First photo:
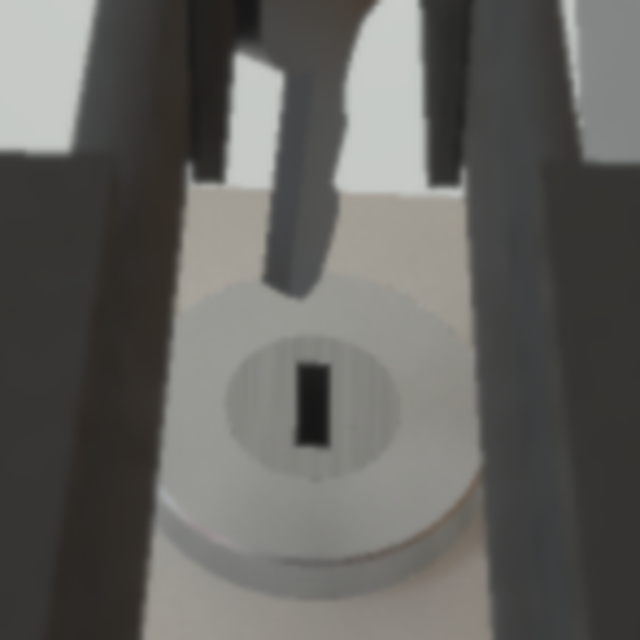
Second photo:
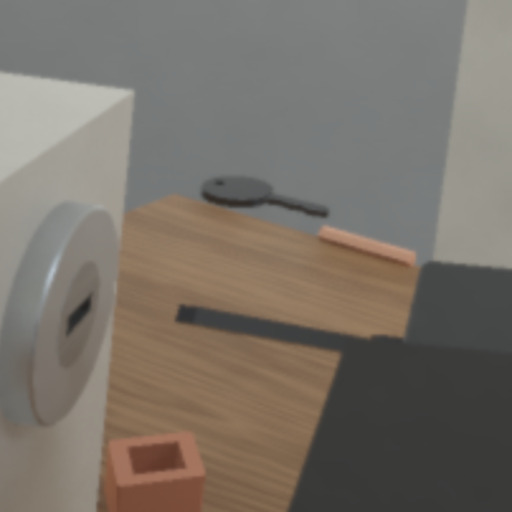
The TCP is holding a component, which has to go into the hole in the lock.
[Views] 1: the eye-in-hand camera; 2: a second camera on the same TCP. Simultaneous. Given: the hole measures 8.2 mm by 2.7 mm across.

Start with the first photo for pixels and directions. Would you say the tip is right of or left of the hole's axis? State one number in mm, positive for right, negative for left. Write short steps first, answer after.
Tip at (298, 284), hole at (313, 404)
Gap along the axis ≈ 12.8 mm
Pushed straight in, it lands at (292, 398)
Its miss has a component of 20.8 px left
Scale that way ≈ 12.84 px/mm
Offset = 20.8 / 12.84 = 1.6 mm
So: -1.6

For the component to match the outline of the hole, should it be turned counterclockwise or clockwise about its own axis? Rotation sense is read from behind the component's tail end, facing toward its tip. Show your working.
Across its tip, its midline runs from (285, 277) to (312, 291)
Matched to the hole, that would run from (283, 283) to (314, 285)
So it's rolled about 30° clockwise
So: counterclockwise

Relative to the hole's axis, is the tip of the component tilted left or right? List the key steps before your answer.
Tip at (298, 284)
20 mm back along its center line: (323, 85)
If it were straight, that would be at (309, 81)
The difference has a component of 13.8 px right
At about 14.55 px/mm, that's 13.8 / 14.55 = 0.9 mm
Its tail end leans asin(0.9 / 20) = 3° that way, so its tip points left
So: left

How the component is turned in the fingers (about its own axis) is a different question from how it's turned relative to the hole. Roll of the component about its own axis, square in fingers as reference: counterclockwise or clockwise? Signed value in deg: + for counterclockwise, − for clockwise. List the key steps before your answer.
Across its tip, its midline runs from (285, 277) to (312, 291)
Square in the fingers, that would run from (283, 283) to (314, 285)
So it's rolled about 30° clockwise
So: -30

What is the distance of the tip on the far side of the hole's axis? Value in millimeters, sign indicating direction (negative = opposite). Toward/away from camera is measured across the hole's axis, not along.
0.4

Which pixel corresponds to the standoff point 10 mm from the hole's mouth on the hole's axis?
(318, 316)

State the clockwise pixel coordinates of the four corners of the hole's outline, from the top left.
(297, 362), (331, 363), (330, 449), (294, 447)

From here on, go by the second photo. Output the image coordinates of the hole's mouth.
(79, 314)

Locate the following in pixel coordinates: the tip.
(178, 313)

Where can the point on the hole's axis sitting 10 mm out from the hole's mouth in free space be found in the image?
(155, 324)

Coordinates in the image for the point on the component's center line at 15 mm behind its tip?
(291, 334)

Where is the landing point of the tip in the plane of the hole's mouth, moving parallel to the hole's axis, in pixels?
(81, 300)

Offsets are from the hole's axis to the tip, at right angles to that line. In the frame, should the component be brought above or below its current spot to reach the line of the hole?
Below
